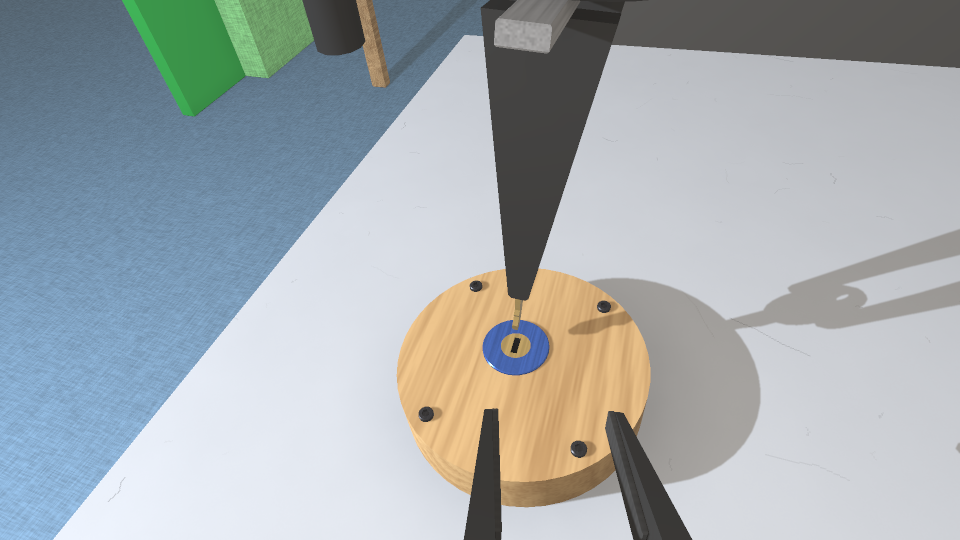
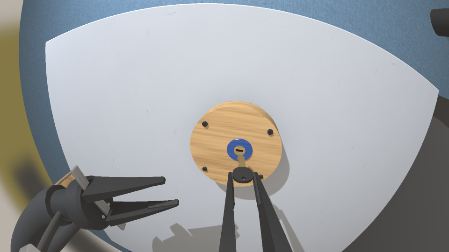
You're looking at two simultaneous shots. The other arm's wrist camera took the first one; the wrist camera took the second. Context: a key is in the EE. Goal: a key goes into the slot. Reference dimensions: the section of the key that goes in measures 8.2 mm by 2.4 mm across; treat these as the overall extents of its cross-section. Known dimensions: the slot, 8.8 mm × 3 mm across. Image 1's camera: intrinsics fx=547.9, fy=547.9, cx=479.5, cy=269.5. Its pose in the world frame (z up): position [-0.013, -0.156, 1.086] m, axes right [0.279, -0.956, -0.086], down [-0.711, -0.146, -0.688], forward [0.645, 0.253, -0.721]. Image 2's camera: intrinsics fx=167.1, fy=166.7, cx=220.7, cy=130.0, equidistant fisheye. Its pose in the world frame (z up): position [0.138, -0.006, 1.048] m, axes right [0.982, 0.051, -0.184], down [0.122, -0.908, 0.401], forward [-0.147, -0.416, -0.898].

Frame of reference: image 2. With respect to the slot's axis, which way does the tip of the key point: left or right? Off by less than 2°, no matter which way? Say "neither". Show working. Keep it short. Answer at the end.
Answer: Tip at (240, 155)
30 mm back along its center line: (242, 173)
If it were straight, that would be at (237, 171)
The difference has a component of 5.4 px right
At about 0.98 px/mm, that's 5.4 / 0.98 = 5.5 mm
Its back end leans asin(5.5 / 30) = 11° that way, so its tip points left
Answer: Left

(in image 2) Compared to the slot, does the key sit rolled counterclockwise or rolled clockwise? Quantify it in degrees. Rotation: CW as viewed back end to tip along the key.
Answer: 1° counterclockwise

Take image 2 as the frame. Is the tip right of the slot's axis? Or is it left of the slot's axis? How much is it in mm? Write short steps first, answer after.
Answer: Tip at (240, 155), slot at (239, 150)
Gap along the axis ≈ 11.1 mm
Pushed straight in, it lands at (241, 150)
Its miss has a component of 1.5 px right
Scale that way ≈ 0.82 px/mm
Offset = 1.5 / 0.82 = 1.8 mm
Answer: 1.8 mm right

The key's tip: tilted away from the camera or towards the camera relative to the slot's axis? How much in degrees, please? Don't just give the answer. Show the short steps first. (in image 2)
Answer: If it were straight, the key would be seen about 33° from end-on
It's seen about 39° from end-on
Its back end leans 39 - 33 = 6° away from the camera, so its tip points towards the camera
Answer: 6° towards
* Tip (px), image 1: (515, 327)
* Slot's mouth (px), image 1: (515, 345)
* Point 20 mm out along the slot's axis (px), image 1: (514, 319)
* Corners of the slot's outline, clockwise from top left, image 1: (514, 337), (520, 338), (516, 353), (510, 352)
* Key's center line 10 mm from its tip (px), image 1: (517, 311)
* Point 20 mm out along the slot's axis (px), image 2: (237, 159)
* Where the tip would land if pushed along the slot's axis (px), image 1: (516, 342)
